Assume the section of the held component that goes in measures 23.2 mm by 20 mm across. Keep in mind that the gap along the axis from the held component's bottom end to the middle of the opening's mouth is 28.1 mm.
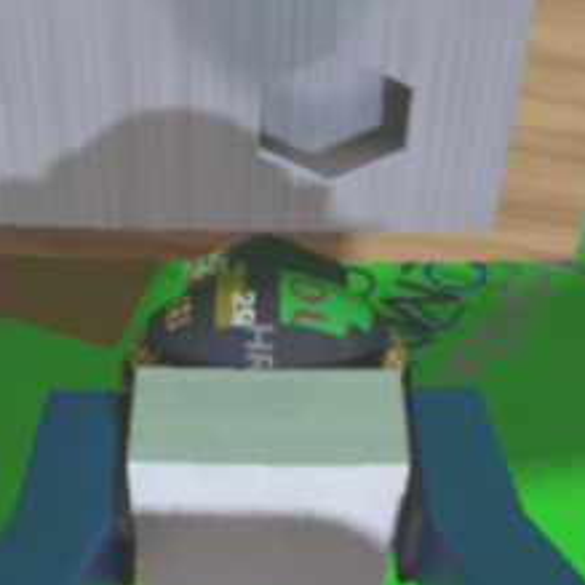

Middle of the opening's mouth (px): (334, 122)
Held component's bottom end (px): (265, 293)
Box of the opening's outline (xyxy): [258, 56, 412, 183]
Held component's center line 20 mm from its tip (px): (265, 417)
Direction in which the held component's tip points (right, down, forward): [0.03, -0.54, 0.84]
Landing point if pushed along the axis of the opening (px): (264, 151)
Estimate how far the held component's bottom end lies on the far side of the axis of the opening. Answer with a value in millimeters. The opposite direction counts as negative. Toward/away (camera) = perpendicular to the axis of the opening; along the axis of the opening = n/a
4.7
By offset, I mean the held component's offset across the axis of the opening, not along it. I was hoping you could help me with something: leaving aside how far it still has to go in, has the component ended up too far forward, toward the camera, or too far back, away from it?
back
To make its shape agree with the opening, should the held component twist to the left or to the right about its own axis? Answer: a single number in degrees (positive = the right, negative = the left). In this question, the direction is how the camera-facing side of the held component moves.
0.0
